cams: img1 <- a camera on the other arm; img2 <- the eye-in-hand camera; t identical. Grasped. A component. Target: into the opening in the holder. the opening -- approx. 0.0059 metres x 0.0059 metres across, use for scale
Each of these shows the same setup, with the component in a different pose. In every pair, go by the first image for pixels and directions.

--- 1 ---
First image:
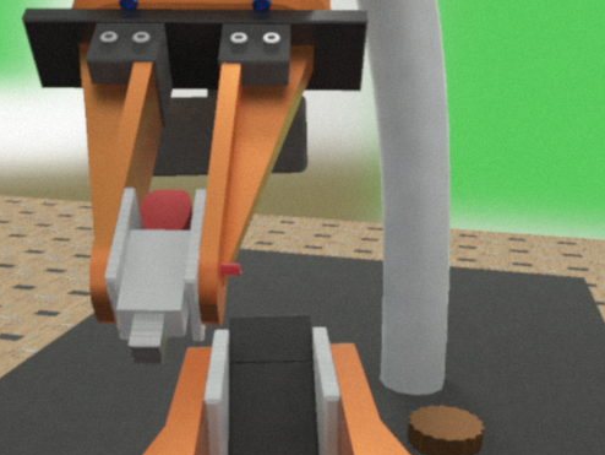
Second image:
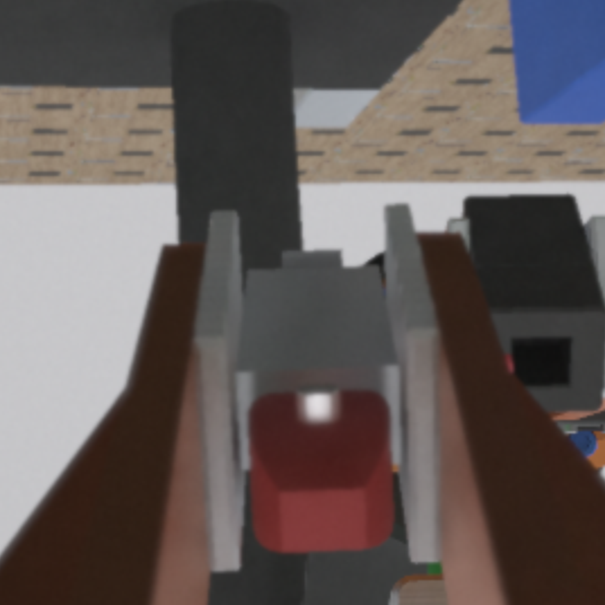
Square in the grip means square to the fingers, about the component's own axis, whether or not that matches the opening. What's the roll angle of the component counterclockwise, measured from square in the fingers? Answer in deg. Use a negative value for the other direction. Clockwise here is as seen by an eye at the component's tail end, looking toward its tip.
0
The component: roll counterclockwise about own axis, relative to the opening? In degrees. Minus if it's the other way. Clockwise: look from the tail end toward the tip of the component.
0
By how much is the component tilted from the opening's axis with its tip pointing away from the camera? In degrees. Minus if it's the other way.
-8
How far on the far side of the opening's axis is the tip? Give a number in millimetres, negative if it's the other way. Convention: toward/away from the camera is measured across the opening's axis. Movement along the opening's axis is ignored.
15

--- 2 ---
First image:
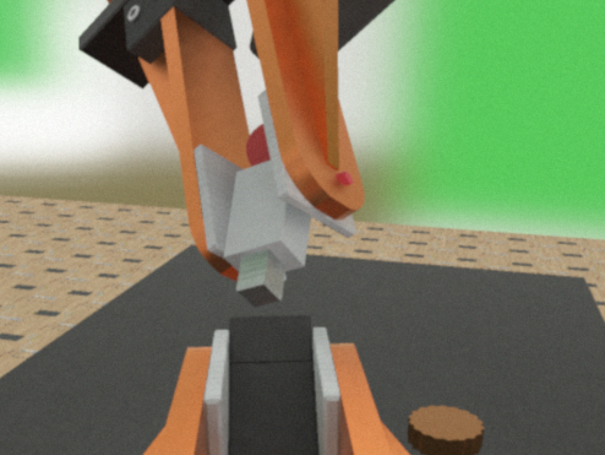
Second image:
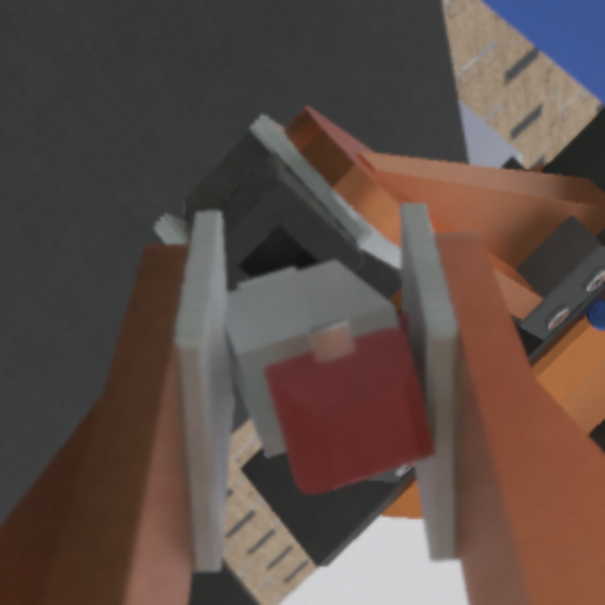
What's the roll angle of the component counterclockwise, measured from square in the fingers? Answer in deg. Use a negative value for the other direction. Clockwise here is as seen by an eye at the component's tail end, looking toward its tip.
13
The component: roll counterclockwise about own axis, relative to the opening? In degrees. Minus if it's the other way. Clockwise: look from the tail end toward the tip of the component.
-31
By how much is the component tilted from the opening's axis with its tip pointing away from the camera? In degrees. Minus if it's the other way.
-2
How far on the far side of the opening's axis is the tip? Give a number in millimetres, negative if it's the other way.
0

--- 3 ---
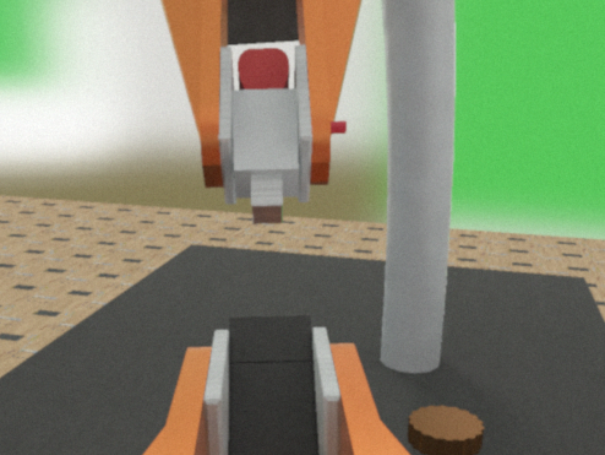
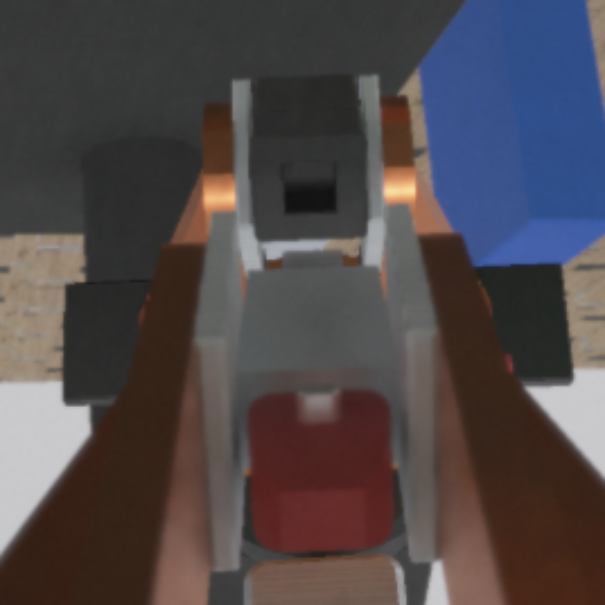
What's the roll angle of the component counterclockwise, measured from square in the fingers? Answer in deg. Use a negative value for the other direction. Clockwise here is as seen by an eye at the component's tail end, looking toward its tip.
0
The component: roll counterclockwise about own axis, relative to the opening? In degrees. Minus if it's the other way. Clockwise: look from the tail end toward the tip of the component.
0
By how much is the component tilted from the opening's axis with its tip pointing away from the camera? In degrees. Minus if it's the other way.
0
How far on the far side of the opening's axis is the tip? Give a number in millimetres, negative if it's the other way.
0

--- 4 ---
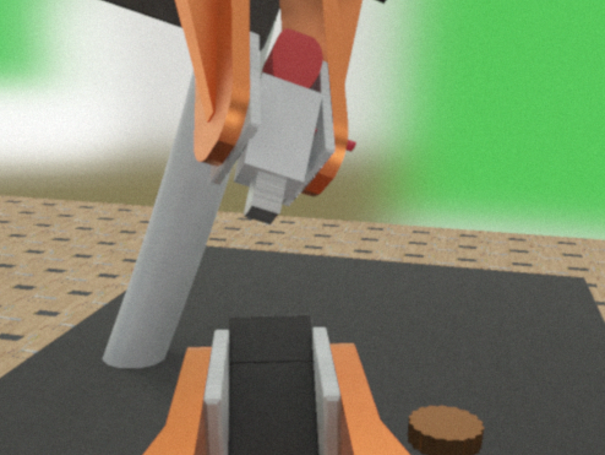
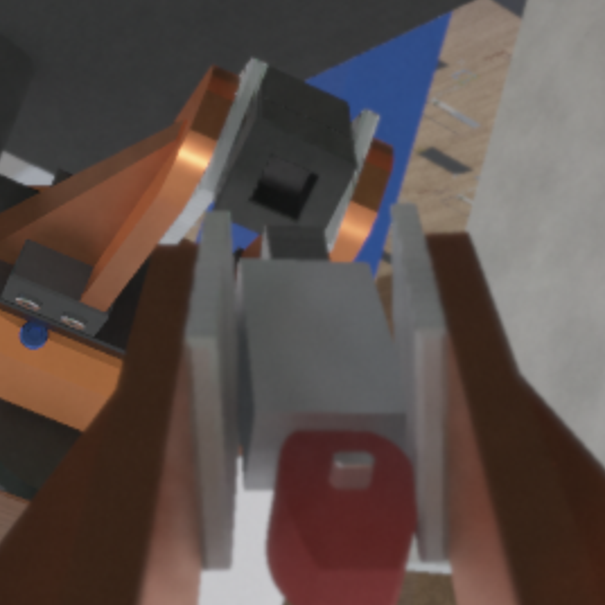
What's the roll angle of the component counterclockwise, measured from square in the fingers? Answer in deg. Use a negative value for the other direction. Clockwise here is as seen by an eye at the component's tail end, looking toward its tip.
-10
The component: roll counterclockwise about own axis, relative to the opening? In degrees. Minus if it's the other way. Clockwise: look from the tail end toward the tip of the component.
19
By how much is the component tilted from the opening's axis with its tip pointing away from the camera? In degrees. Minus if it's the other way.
10
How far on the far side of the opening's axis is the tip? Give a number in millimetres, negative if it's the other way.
4

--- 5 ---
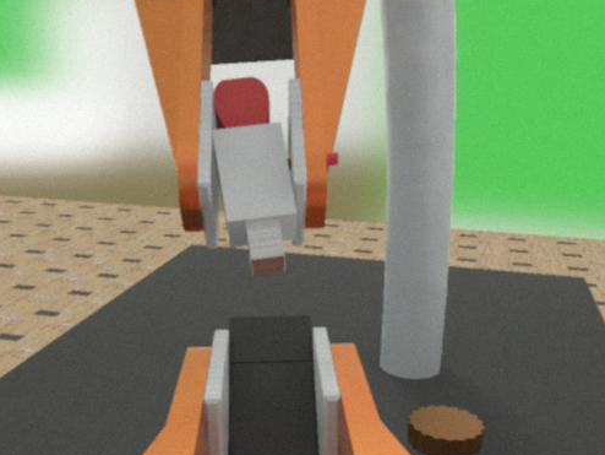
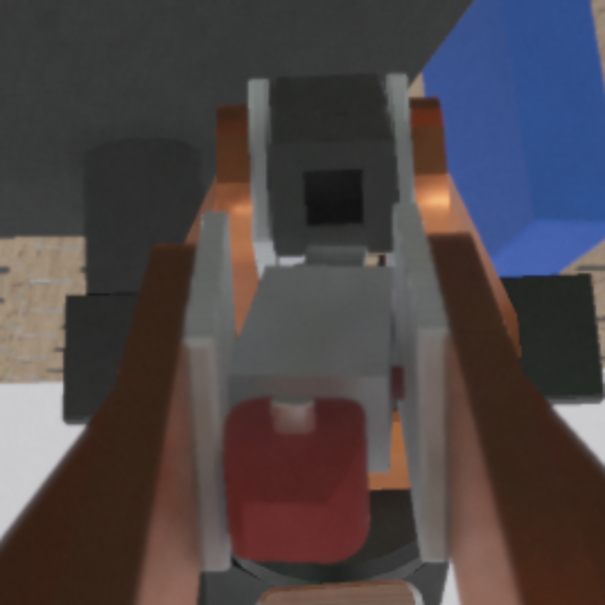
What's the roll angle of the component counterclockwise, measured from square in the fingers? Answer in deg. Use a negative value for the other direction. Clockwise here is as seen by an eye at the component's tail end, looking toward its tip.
0
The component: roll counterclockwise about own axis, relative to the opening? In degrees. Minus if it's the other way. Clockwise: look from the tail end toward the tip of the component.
0
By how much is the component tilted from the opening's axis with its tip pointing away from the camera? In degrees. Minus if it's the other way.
2
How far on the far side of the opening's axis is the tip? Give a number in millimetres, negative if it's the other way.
-3
